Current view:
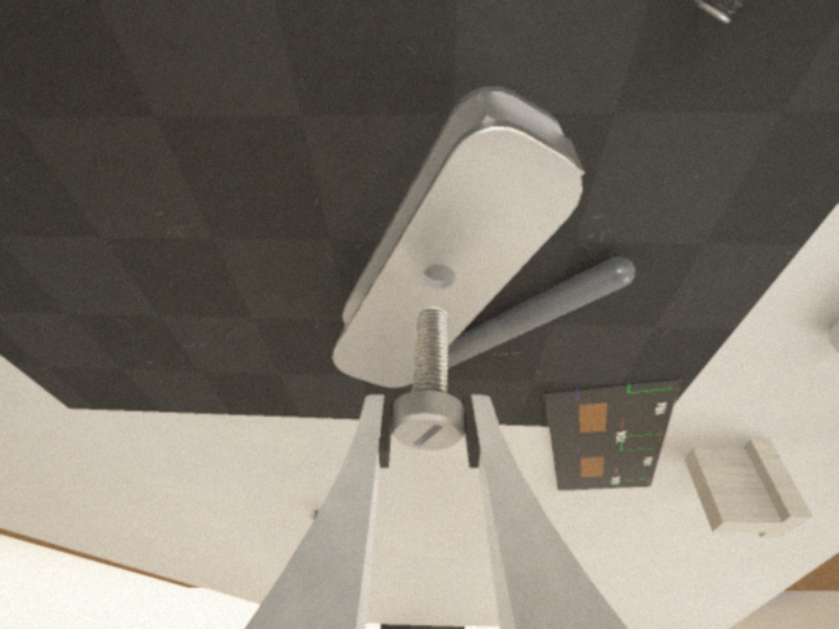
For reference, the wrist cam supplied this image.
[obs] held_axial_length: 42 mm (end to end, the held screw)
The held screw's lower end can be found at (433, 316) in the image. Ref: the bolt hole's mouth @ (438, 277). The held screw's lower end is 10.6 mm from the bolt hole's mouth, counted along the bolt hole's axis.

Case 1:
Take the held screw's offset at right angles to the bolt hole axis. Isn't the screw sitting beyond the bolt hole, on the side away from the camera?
Yes

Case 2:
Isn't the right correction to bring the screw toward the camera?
Yes

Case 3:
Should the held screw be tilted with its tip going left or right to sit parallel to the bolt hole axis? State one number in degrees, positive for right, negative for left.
0

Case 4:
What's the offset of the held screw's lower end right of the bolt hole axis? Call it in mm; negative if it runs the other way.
-1.3

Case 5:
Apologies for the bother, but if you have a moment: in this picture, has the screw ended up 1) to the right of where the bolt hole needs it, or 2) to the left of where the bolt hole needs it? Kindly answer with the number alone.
2

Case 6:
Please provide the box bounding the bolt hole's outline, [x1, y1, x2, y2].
[422, 264, 455, 289]

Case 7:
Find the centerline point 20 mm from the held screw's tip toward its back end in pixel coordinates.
(430, 366)

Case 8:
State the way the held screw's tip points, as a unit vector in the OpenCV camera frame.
[0.06, -0.73, 0.68]

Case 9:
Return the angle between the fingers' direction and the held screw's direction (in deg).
17

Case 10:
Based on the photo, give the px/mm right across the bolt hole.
3.0

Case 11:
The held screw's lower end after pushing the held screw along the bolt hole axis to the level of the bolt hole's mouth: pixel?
(434, 293)

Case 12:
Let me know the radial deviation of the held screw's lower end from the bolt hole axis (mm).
7.7
